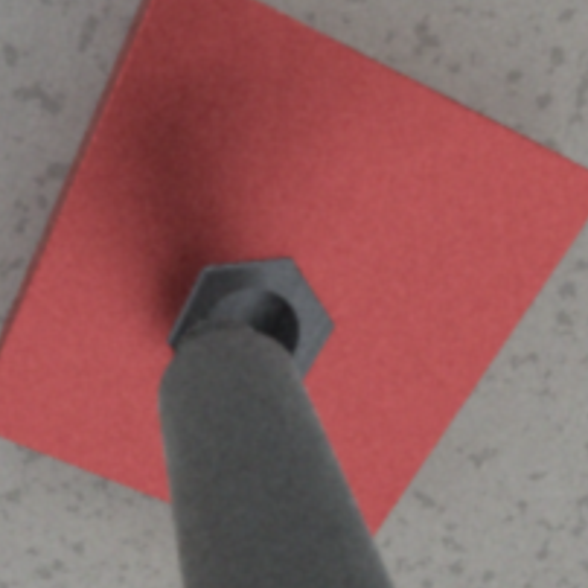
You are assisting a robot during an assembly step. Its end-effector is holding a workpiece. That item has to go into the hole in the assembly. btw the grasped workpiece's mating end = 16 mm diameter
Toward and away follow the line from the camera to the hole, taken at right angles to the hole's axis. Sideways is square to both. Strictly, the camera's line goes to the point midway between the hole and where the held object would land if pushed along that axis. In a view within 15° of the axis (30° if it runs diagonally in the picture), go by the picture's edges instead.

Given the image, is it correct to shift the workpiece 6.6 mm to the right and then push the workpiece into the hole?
Yes. It's already straight, so go ahead.
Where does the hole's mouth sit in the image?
[251, 335]
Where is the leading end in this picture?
[218, 359]
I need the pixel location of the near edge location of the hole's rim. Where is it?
[237, 291]
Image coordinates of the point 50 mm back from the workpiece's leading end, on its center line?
[259, 506]
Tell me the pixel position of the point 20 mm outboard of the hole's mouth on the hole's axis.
[268, 380]
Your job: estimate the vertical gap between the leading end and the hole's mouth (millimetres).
6.0 mm
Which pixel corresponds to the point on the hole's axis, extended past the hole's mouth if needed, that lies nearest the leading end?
[255, 348]
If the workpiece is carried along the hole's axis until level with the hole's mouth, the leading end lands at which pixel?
[214, 346]
